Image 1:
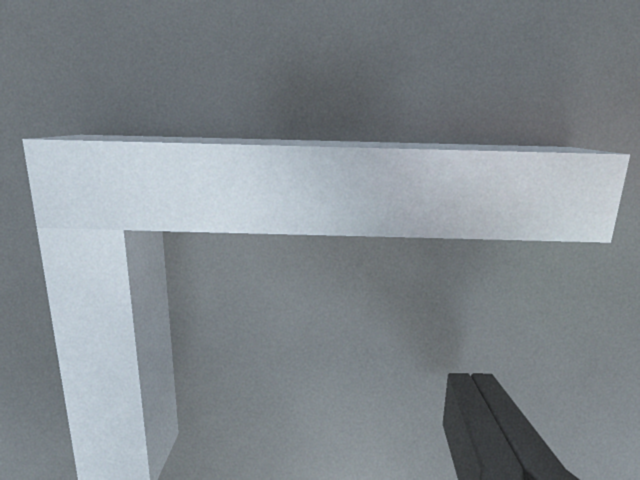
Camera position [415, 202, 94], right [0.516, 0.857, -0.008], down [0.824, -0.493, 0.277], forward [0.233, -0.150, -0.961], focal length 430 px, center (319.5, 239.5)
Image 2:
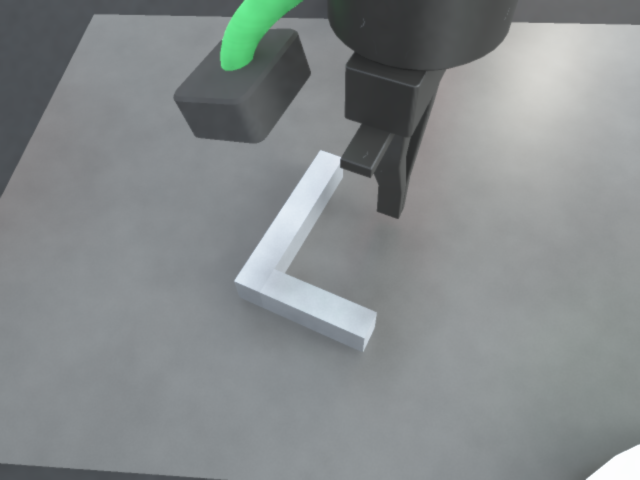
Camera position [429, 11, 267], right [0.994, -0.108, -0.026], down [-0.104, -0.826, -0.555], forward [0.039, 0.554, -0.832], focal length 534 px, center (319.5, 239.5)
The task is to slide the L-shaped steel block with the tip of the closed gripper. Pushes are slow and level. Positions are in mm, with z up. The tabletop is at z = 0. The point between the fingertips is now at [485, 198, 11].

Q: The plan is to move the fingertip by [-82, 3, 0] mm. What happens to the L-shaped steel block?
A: It slides, and turns counterclockwise by about 40° (seen from above).
